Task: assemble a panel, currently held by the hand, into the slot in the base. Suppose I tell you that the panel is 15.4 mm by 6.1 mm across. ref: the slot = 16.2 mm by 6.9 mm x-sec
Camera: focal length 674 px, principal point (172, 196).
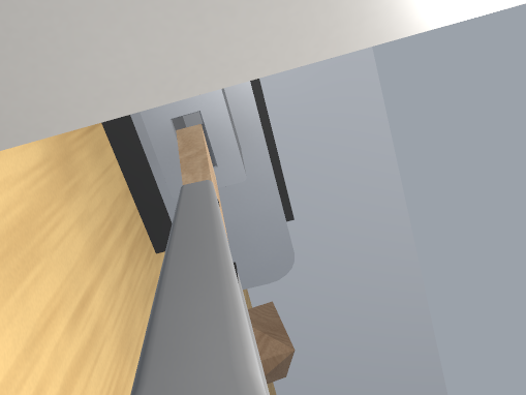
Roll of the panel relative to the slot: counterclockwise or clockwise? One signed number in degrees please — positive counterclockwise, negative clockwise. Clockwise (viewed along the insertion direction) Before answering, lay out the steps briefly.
Across its tip, its midline runs from (184, 156) to (208, 150)
Matched to the slot, that would run from (184, 156) to (208, 149)
So it's rolled about 2° clockwise
So: -2

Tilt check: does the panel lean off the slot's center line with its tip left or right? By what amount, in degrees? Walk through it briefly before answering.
Tip at (196, 153)
10 mm back along its center line: (199, 176)
If it were straight, that would be at (198, 176)
The difference has a component of 1.4 px right
At about 4.35 px/mm, that's 1.4 / 4.35 = 0.3 mm
Its rear end leans asin(0.3 / 10) = 2° that way, so its tip points left
So: Left, 2°

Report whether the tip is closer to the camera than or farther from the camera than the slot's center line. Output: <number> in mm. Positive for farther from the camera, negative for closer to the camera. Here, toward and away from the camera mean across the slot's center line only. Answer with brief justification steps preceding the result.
Tip at (196, 153), slot at (194, 143)
Gap along the axis ≈ 3.0 mm
Pushed straight in, it lands at (195, 146)
Its miss has a component of 3.2 px farther from the camera
Scale that way ≈ 3.48 px/mm
Offset = 3.2 / 3.48 = 0.9 mm
So: 0.9

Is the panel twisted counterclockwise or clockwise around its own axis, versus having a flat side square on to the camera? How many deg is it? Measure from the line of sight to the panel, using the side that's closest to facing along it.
Counterclockwise, 6°

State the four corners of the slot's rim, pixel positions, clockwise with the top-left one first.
(171, 119), (199, 112), (216, 166), (190, 173)

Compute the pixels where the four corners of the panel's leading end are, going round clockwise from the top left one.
(176, 129), (201, 123), (215, 175), (191, 181)

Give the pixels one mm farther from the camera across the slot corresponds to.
3.5

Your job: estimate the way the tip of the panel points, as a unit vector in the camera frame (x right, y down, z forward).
[-0.06, -0.58, 0.81]

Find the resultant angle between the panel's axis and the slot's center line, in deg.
2°
